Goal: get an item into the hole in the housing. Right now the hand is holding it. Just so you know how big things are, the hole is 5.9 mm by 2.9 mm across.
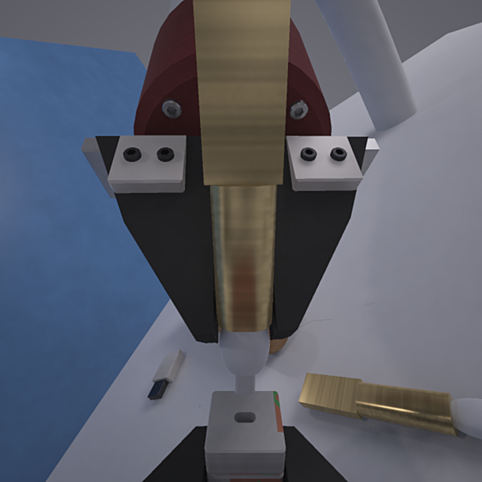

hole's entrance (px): [245, 417]
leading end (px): [245, 391]
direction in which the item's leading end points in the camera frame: [0.01, 0.94, 0.35]
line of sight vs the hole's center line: 35°
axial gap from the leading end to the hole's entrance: 9.5 mm
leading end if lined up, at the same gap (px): [245, 391]
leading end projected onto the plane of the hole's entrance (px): [245, 417]

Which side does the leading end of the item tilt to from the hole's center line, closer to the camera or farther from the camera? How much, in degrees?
0°

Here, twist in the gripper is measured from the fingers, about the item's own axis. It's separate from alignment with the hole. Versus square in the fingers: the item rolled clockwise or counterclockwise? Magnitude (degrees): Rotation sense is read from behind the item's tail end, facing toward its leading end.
clockwise, 4°

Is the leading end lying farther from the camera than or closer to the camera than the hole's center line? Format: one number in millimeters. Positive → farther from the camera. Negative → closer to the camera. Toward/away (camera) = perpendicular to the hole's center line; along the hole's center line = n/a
0.0

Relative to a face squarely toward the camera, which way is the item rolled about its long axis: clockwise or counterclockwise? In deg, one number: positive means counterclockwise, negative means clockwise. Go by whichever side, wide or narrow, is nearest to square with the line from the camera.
0
